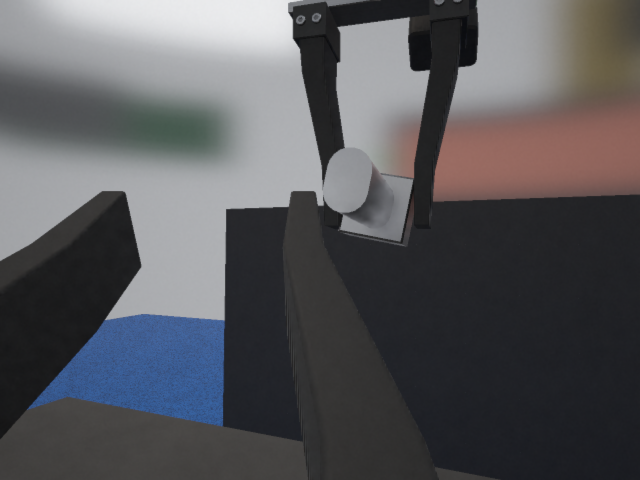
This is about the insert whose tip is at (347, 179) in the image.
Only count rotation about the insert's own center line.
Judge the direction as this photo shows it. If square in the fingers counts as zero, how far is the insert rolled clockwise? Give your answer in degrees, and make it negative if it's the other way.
11
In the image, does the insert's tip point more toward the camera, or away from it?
Toward
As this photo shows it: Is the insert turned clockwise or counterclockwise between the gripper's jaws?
Clockwise
